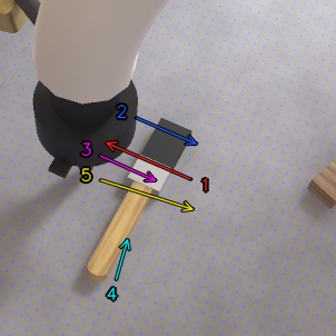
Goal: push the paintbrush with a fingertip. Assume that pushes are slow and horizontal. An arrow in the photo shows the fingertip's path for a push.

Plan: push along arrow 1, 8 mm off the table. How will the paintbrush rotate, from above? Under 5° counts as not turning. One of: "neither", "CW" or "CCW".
CCW
